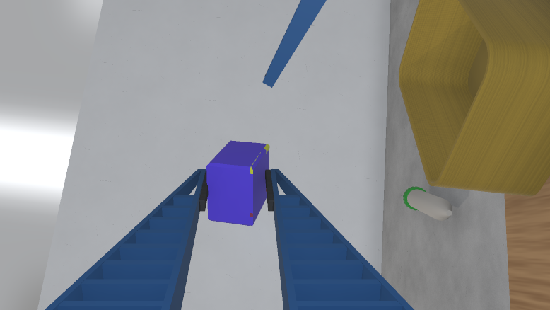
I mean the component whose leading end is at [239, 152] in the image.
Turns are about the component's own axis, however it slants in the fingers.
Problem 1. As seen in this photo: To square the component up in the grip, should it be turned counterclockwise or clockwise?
counterclockwise
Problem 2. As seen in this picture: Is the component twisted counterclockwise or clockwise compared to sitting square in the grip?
clockwise
